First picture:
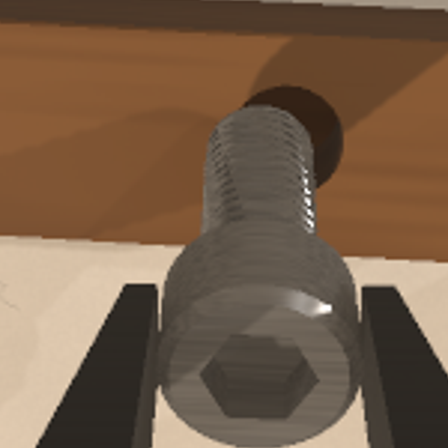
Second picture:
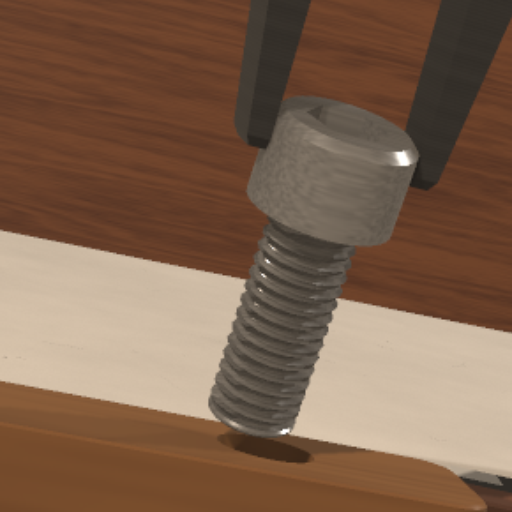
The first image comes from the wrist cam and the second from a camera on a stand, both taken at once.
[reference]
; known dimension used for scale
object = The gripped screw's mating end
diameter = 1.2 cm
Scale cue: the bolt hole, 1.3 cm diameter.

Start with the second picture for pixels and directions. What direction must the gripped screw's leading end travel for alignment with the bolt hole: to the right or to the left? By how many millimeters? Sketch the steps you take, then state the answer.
Tip at [250, 415], bolt hole at [265, 448]
Gap along the axis ≈ 3.9 mm
Pushed straight in, it lands at [243, 444]
Its miss has a component of 22.2 px to the left
Scale that way ≈ 7.75 px/mm
Offset = 22.2 / 7.75 = 2.9 mm
So: 2.9 mm right
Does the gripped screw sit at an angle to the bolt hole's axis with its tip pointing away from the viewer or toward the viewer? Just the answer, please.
Away
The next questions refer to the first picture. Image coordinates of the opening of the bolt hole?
[286, 142]
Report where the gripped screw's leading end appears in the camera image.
[259, 149]
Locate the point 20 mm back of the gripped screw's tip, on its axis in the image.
[259, 248]
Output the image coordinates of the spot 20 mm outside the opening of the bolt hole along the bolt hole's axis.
[285, 186]
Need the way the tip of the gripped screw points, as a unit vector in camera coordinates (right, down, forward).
[0.06, -0.53, 0.85]
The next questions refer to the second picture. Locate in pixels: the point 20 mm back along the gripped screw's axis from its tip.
[296, 278]
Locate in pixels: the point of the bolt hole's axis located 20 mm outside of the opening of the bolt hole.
[300, 298]
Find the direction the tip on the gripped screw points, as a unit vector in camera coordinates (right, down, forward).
[-0.31, 0.88, 0.37]
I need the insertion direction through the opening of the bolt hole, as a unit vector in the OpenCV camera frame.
[-0.23, 0.97, 0.10]
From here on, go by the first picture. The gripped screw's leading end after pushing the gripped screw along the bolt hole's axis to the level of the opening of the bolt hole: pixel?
[260, 142]
